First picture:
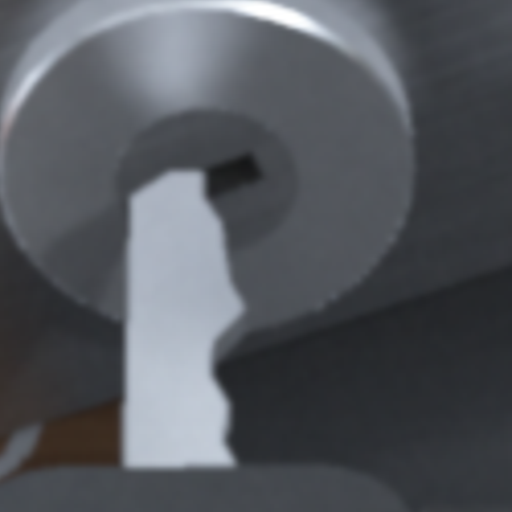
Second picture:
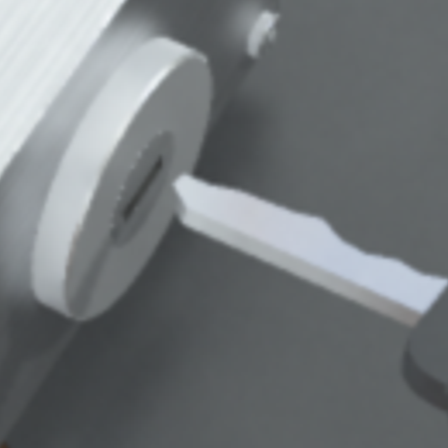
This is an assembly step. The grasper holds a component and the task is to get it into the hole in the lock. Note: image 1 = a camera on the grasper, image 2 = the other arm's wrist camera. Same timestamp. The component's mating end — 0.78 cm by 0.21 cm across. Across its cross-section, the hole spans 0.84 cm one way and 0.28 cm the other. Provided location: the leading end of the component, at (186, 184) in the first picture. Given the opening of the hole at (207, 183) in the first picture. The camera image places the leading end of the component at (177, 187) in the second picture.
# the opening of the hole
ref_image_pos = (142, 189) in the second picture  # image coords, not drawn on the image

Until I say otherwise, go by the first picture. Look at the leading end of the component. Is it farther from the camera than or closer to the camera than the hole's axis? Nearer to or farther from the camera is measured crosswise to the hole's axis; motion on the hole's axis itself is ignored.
closer
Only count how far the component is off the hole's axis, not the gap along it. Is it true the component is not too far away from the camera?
Yes
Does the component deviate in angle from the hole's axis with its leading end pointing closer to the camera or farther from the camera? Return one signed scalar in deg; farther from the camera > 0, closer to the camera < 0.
1
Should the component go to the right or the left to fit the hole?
It should go to the right.
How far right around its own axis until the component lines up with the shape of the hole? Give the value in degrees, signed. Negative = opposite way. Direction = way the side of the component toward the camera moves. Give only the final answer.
-24
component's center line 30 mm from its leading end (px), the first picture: (188, 477)
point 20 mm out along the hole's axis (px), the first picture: (212, 366)
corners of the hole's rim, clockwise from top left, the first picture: (148, 188), (251, 151), (266, 178), (164, 215)
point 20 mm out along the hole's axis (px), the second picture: (307, 266)
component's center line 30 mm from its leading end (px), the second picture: (432, 301)
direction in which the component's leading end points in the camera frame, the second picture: [-0.88, -0.40, 0.27]
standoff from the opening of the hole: 4.4 mm
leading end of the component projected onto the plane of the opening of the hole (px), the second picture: (141, 170)
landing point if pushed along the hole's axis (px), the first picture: (185, 147)
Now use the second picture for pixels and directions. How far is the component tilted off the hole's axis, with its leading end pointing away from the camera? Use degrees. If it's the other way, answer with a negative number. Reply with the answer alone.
1
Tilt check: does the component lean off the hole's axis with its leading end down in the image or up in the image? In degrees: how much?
down, 1°
